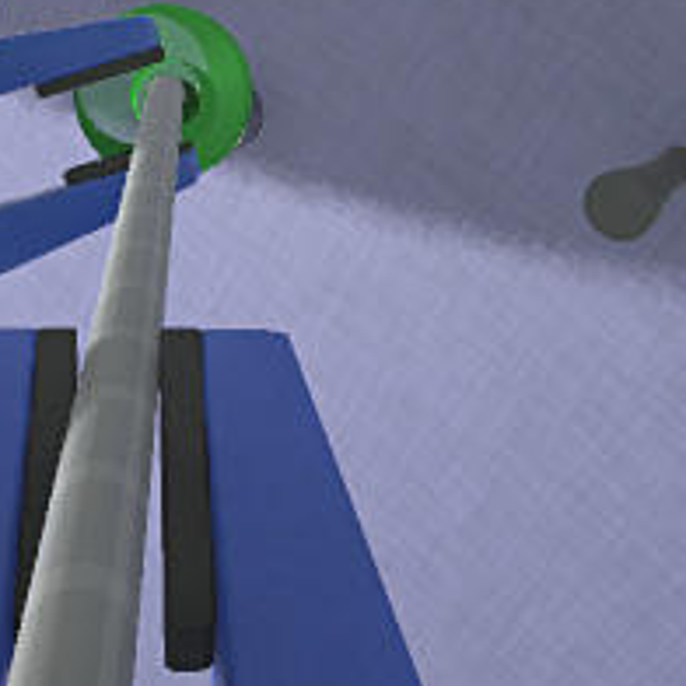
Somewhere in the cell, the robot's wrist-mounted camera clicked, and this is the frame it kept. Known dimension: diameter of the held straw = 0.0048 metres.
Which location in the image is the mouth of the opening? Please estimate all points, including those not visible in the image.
(176, 101)

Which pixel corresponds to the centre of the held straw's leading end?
(165, 92)

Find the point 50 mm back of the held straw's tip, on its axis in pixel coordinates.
(151, 182)

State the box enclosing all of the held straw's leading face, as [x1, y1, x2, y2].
[147, 75, 183, 110]

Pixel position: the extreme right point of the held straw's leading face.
(183, 92)

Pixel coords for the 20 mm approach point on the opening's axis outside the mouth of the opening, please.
(186, 108)

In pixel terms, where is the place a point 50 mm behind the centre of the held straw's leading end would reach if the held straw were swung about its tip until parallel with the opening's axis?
(196, 112)

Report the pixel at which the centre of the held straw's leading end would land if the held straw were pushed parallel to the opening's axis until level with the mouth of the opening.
(157, 86)

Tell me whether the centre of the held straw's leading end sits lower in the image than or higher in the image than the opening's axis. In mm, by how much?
higher, 2.2 mm

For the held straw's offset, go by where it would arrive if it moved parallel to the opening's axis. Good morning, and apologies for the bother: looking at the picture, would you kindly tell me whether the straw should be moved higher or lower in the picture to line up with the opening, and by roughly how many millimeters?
Lower, by 2.2 mm

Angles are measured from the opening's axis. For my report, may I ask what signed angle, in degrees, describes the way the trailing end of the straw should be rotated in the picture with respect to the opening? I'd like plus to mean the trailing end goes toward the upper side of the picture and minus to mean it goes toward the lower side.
+7.8°

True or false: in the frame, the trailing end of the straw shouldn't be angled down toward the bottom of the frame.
True

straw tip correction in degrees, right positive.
-4.9

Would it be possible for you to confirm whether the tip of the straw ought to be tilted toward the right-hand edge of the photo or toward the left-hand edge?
It ought to be tilted toward the left-hand edge.
